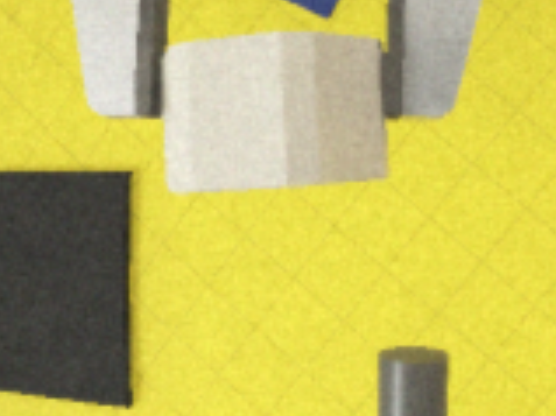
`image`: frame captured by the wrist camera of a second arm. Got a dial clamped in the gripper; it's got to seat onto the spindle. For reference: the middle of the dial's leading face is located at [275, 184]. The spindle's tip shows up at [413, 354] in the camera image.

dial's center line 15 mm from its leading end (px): [269, 53]
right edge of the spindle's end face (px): [448, 354]
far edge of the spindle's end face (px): [410, 346]
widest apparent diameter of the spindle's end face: 71 px
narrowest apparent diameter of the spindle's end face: 17 px
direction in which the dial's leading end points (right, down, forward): [0.04, 0.99, 0.14]
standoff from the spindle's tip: 13 mm
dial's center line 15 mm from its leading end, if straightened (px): [279, 52]
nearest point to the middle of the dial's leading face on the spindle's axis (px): [417, 198]
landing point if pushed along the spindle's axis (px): [275, 301]
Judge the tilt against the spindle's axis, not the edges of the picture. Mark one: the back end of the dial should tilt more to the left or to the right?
right
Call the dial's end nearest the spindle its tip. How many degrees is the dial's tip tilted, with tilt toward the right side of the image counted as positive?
4.1°
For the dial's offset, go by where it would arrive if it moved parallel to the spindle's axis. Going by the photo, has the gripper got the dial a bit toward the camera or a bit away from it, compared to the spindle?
A bit away from the camera, 25 mm.
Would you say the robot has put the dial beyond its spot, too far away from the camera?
Yes
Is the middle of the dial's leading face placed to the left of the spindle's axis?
yes
